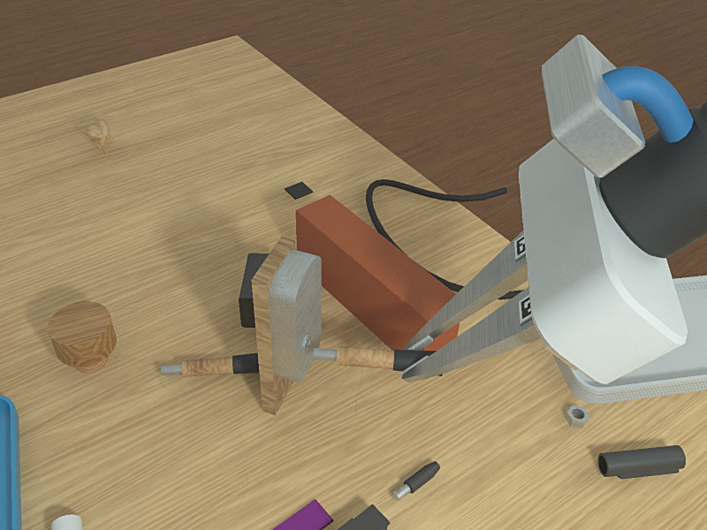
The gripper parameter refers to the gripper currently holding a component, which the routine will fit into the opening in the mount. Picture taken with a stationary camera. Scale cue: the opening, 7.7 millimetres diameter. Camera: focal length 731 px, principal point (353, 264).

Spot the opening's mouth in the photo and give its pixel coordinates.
(307, 343)
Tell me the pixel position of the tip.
(313, 353)
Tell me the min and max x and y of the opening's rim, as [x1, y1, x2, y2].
[305, 337, 310, 349]
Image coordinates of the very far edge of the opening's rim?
(309, 343)
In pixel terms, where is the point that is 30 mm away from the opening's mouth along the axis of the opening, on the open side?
(353, 357)
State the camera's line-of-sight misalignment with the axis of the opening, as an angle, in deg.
75 degrees
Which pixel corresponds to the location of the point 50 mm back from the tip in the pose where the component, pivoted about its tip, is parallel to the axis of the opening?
(392, 377)
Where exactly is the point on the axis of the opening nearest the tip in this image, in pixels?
(317, 346)
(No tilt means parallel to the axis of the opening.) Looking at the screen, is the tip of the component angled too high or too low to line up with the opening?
Too low
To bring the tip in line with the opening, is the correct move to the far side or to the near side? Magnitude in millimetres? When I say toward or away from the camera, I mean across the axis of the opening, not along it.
Can't tell exactly from this view: somewhere between 5.0 mm to the near side and 5.0 mm to the far side. A closer look or another angle would help.
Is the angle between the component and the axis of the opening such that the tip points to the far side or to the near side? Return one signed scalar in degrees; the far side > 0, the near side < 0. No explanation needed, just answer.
-9
